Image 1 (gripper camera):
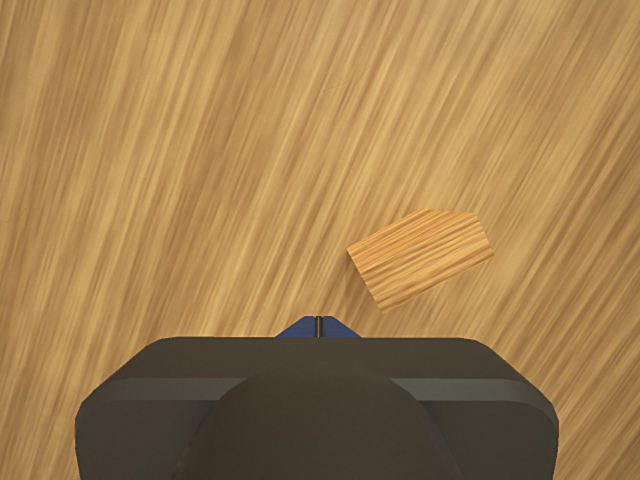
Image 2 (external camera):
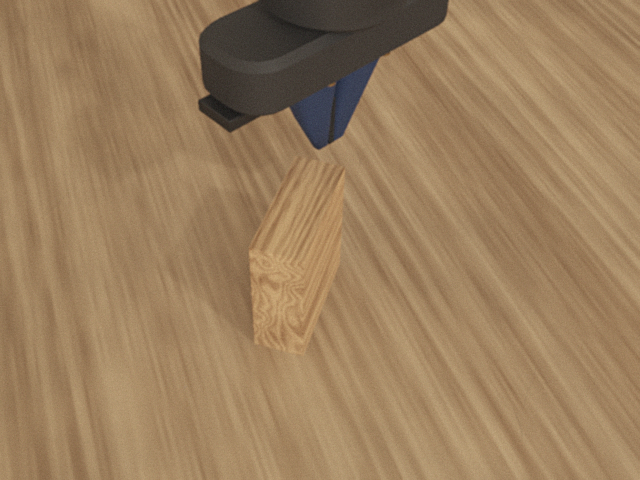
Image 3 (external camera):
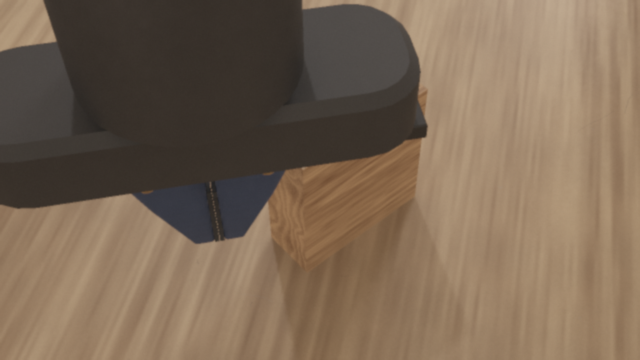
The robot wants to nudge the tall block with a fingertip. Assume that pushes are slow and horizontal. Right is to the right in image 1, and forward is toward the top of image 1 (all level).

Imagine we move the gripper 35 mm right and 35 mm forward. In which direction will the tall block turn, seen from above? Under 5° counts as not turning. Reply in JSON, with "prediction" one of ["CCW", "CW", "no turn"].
{"prediction": "CW"}
